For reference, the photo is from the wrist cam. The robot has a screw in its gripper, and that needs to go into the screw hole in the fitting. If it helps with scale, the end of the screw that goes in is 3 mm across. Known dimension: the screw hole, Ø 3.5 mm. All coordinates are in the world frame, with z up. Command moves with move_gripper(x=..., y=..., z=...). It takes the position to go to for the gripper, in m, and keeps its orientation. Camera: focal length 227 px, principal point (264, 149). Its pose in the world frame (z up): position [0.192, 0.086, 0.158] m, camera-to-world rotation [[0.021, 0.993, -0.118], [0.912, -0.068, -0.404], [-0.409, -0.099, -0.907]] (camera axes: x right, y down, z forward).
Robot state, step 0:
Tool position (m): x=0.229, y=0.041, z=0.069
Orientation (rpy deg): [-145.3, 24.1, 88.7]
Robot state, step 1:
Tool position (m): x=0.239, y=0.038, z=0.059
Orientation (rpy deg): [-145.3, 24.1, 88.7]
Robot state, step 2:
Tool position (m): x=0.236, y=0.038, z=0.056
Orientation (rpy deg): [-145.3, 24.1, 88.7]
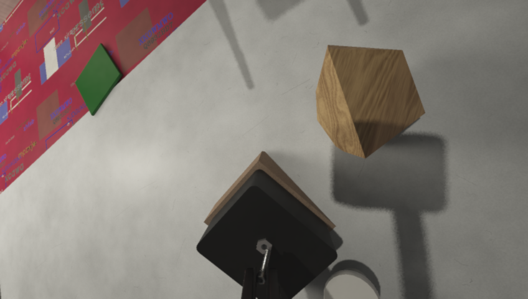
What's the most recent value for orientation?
[-145.3, 24.1, 88.7]

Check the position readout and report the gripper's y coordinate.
0.038

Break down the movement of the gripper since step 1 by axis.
x=-0.003, y=0.000, z=-0.003
